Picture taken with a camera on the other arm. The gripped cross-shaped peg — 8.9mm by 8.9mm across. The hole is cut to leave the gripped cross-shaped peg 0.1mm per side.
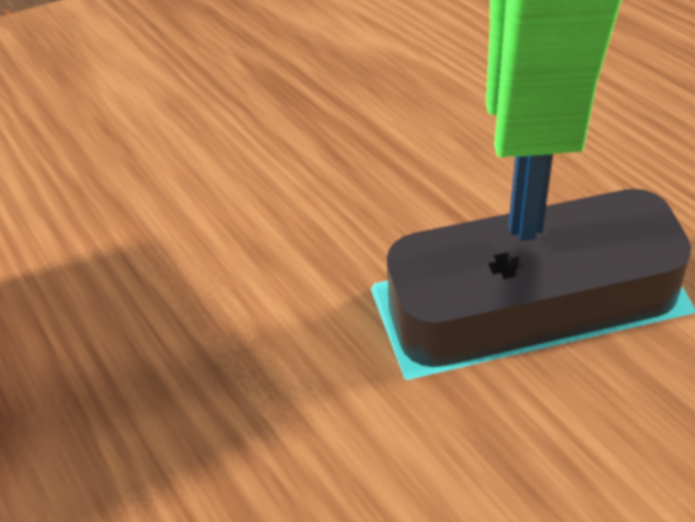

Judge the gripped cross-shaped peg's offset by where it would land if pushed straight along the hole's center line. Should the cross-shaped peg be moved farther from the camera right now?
No
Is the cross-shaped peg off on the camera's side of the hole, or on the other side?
the other side
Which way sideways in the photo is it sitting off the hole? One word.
right
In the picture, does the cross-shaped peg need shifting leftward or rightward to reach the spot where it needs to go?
It needs shifting leftward.
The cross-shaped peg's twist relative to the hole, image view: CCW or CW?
CW
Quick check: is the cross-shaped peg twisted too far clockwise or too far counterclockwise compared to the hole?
clockwise
